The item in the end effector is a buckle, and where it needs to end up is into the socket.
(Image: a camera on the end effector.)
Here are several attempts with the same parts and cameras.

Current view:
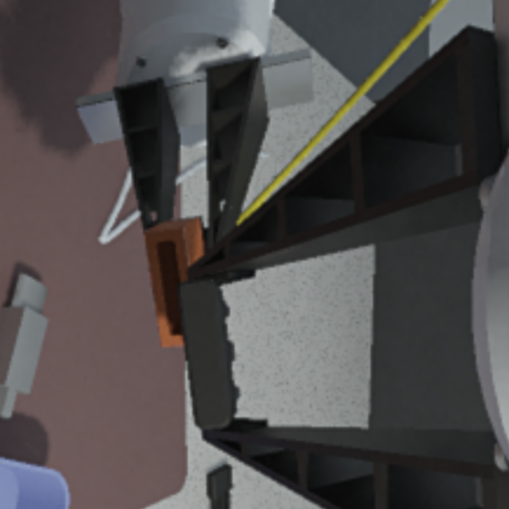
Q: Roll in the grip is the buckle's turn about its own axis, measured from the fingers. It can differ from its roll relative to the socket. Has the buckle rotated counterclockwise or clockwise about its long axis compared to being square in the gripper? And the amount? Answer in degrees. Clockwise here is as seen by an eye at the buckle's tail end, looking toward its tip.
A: counterclockwise, 2°

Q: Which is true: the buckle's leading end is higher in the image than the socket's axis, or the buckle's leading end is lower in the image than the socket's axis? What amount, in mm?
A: lower, 15.1 mm

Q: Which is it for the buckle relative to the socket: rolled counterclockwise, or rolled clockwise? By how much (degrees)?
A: counterclockwise, 2°

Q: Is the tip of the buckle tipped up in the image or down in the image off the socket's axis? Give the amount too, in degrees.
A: down, 16°
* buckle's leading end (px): [225, 352]
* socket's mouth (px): [172, 289]
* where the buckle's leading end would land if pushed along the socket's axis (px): [232, 336]

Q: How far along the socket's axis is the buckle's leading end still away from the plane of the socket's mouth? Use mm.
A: Hard to tell at this size: probably 6 to 30 mm. A closer look would help.

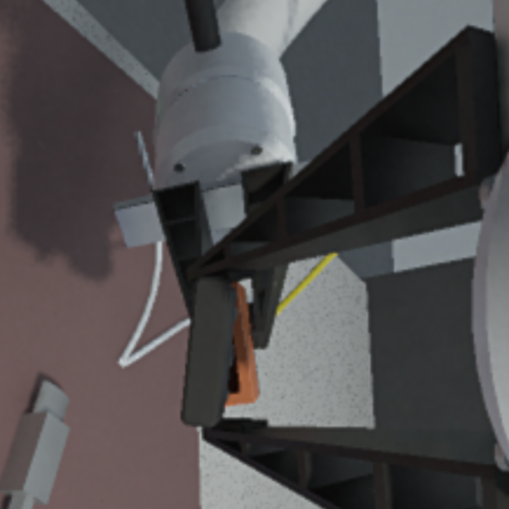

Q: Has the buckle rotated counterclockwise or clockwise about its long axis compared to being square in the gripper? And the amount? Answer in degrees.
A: clockwise, 11°

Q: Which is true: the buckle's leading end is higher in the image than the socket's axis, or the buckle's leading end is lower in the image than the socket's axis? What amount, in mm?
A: lower, 3.1 mm

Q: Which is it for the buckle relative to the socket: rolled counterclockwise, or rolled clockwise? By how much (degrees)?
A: clockwise, 14°

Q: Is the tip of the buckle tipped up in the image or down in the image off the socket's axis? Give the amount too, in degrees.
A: down, 1°
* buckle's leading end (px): [224, 354]
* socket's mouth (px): [224, 345]
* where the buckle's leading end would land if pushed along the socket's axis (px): [226, 354]

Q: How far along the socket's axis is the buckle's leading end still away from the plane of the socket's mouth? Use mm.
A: Hard to tell from nearly end-on: probably 0 to 17 mm. A side view would settle it.

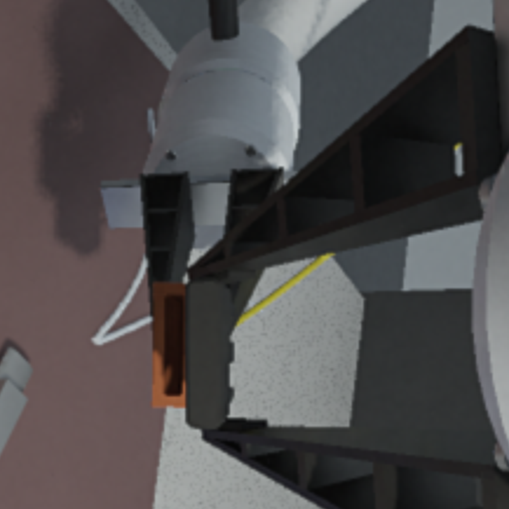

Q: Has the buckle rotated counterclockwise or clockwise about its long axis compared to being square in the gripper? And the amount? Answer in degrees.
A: clockwise, 5°

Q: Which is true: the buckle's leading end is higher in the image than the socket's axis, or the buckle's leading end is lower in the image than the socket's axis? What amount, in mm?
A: lower, 2.0 mm

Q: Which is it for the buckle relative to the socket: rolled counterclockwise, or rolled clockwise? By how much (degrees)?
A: counterclockwise, 1°

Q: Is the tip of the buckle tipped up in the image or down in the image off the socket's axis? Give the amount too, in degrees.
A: 0°
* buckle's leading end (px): [225, 352]
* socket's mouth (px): [173, 345]
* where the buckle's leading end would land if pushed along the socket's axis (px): [225, 352]

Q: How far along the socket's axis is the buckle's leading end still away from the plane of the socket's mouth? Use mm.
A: Hard to tell from nearly end-on: probably 0 to 11 mm. A side view would settle it.

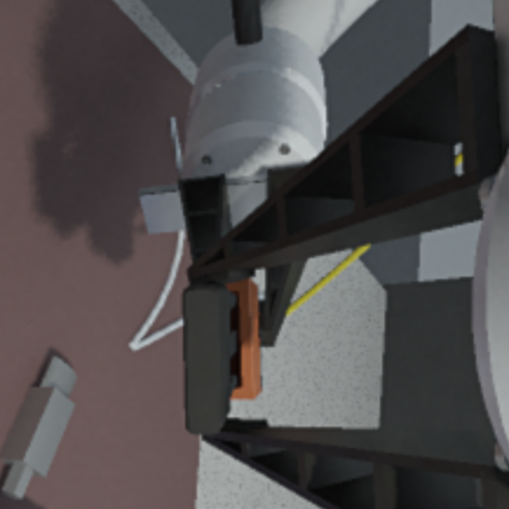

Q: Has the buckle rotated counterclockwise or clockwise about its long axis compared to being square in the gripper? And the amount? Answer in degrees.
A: clockwise, 5°

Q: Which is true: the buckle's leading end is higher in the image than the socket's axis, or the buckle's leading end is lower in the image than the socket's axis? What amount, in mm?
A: lower, 0.3 mm

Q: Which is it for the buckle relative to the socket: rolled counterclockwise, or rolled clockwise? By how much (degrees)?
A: clockwise, 2°

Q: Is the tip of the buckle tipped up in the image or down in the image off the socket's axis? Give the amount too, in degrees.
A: up, 6°
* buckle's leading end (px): [226, 340]
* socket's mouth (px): [231, 340]
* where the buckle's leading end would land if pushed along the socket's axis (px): [231, 341]

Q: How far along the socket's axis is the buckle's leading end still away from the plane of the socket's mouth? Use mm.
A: Hard to tell from nearly end-on: probably 0 to 23 mm. A side view would settle it.
